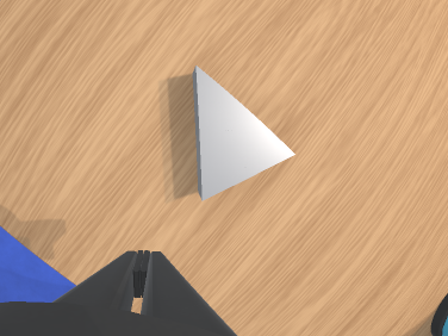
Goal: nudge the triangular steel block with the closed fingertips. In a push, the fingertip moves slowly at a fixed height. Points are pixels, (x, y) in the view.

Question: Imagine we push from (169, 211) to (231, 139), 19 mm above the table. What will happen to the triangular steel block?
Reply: It slides, and turns counterclockwise by about 30° (seen from above).
